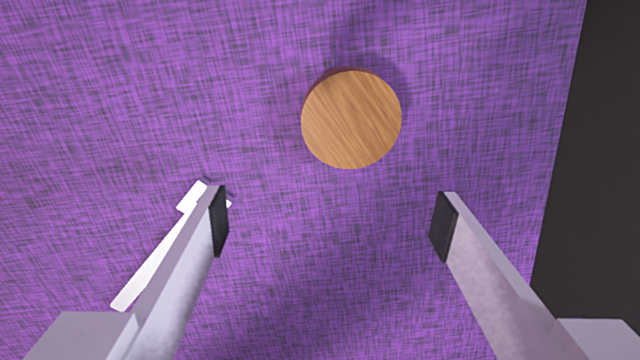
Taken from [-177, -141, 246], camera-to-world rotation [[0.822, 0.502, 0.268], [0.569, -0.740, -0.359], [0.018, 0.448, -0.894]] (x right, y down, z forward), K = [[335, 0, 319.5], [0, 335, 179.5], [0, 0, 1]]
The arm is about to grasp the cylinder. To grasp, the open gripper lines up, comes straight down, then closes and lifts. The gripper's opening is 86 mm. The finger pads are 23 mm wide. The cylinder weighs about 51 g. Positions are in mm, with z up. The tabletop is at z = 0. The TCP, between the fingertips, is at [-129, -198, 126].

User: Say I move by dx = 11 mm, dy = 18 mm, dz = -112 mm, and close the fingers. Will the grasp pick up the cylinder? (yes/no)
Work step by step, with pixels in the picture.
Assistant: Open fingertips: [290, 114] and [411, 119]
Their height above the table: 15 mm
Way in: clear.
The fingers overlap it by 8 mm from their tips.
Width at the pads: 68 mm
Once gripped, the pads press on it head-on.
Weight: about 51 g
Center of mass: [349, 118], 3 mm horizontally from the middle of where it's gripped
The pads can hold that.
Answer: yes
